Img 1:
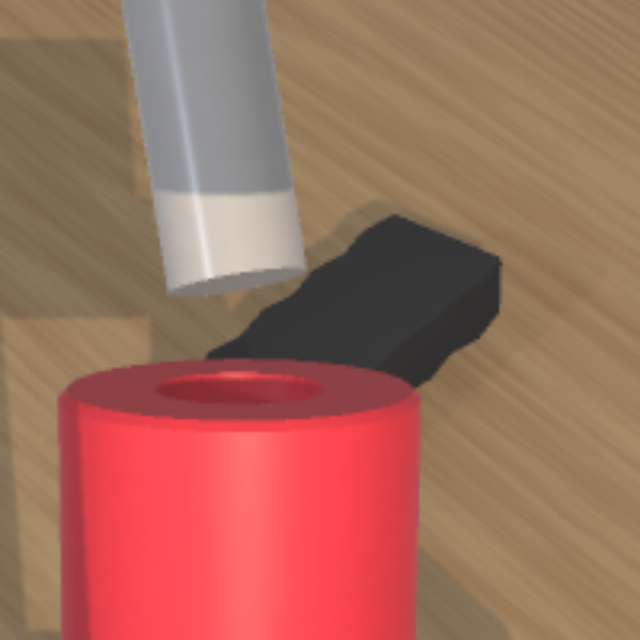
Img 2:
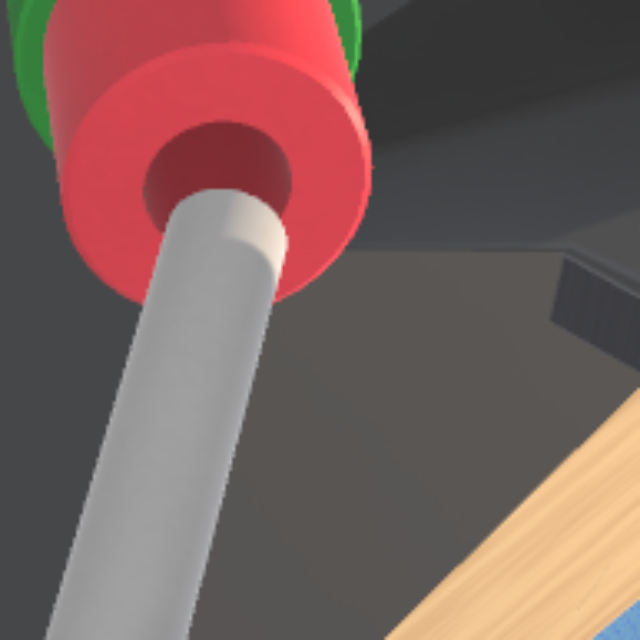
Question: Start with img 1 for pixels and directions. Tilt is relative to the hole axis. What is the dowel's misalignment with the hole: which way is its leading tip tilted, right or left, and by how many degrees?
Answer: Right, 9.4 degrees

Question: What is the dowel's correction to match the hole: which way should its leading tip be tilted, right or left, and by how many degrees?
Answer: Left, 9.4 degrees

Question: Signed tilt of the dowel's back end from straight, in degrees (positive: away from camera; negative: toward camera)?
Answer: +15.4°

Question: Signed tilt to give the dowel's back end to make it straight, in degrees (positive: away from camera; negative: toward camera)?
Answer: -15.4°
